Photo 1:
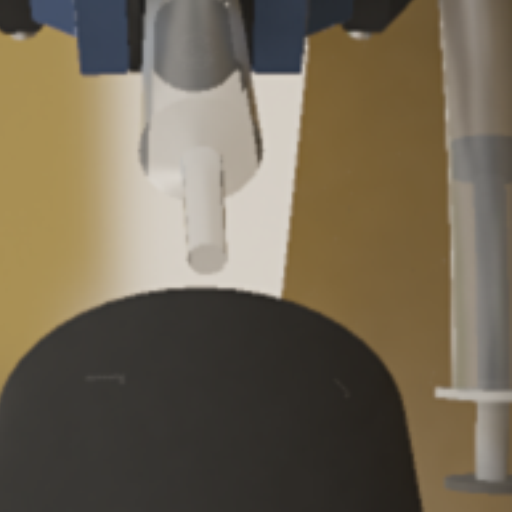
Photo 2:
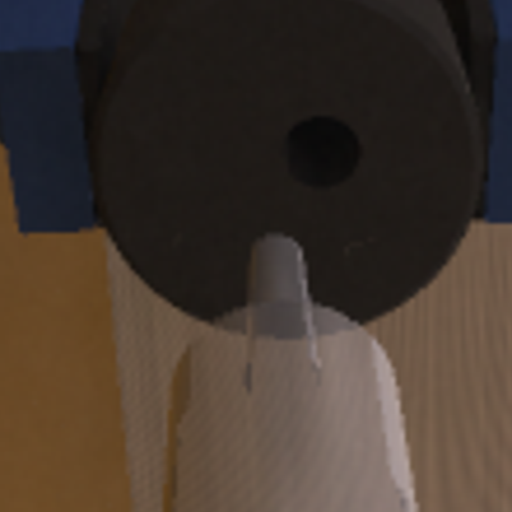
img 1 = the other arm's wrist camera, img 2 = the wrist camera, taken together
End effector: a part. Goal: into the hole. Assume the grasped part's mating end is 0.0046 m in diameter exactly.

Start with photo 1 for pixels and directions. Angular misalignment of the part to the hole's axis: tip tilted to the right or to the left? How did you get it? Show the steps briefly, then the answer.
Tip at [207, 259]
50 mm back along its center line: [194, 45]
If it were straight, that would be at [205, 36]
The difference has a component of 10.2 px to the left
At about 7.45 px/mm, that's 10.2 / 7.45 = 1.4 mm
Its rear end leans asin(1.4 / 50) = 2° that way, so its tip points to the right
Answer: Right
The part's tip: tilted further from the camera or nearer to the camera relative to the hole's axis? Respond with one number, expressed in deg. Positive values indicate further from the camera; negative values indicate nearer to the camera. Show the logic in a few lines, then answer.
Tip at [207, 259]
50 mm back along its center line: [194, 45]
If it were straight, that would be at [205, 36]
The difference has a component of 8.6 px further from the camera
At about 6.5 px/mm, that's 8.6 / 6.5 = 1.3 mm
Its rear end leans asin(1.3 / 50) = 1° that way, so its tip points nearer to the camera
Answer: -1
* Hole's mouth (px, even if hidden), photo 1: [164, 426]
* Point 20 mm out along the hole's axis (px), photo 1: [169, 267]
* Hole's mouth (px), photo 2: [321, 152]
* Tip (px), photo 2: [276, 258]
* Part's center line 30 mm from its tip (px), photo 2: [287, 487]
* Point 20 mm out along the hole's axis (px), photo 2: [325, 248]
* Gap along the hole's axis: 21.4 mm
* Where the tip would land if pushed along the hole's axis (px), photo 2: [278, 154]
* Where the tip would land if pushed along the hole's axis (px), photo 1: [208, 427]
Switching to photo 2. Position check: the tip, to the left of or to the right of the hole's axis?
Left
